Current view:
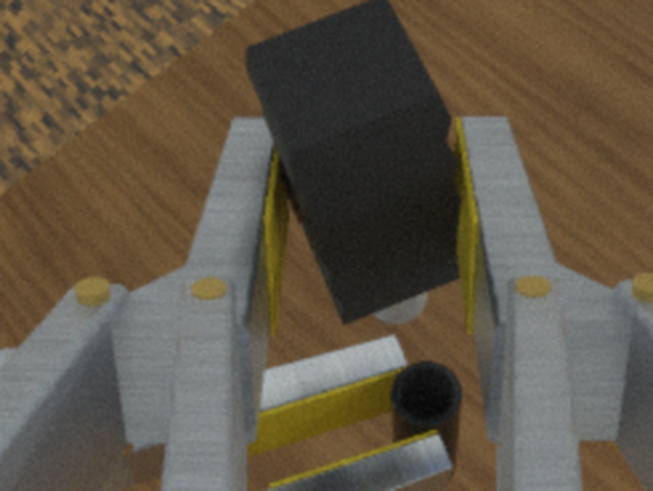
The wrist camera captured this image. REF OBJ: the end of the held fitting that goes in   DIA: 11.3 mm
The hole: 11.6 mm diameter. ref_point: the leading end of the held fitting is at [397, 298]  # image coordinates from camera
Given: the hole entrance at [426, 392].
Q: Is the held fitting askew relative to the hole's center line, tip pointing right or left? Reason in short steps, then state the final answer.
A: Tip at [397, 298]
50 mm back along its center line: [360, 149]
If it were straight, that would be at [392, 149]
The difference has a component of 32.3 px left
At about 6.36 px/mm, that's 32.3 / 6.36 = 5.1 mm
Its rear end leans asin(5.1 / 50) = 6° that way, so its tip points right
So: Right
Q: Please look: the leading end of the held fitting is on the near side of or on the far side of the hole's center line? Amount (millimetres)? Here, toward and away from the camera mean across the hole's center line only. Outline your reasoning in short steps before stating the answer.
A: Tip at [397, 298], hole at [426, 392]
Gap along the axis ≈ 23.0 mm
Pushed straight in, it lands at [399, 350]
Its miss has a component of 42.9 px to the far side
Scale that way ≈ 4.4 px/mm
Offset = 42.9 / 4.4 = 9.7 mm
So: Far side, 9.7 mm
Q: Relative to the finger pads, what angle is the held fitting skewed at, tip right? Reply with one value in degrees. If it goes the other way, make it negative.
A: 8
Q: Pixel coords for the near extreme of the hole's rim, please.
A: [426, 418]
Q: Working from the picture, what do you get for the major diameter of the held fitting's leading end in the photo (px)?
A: 56 px
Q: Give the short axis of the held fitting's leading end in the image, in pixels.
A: 49 px
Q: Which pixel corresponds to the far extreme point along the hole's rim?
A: [426, 367]
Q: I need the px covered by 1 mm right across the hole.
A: 4.9
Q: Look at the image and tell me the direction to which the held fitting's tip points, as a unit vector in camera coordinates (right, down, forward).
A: [0.17, 0.55, 0.82]
